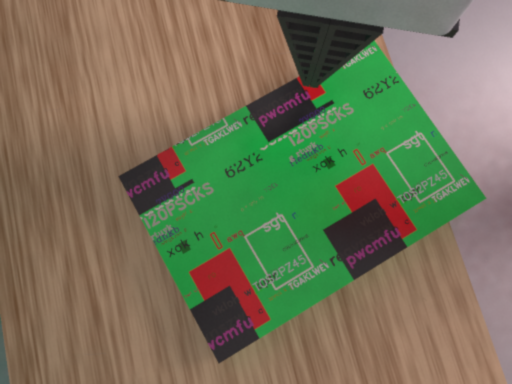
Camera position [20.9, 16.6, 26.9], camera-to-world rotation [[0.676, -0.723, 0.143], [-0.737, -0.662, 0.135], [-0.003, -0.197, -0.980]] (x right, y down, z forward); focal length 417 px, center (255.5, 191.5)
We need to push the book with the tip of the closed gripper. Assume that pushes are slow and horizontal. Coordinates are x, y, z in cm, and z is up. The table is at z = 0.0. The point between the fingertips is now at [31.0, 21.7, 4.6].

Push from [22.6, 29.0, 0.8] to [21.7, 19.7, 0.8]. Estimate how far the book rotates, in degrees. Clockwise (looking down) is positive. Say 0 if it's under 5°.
-28
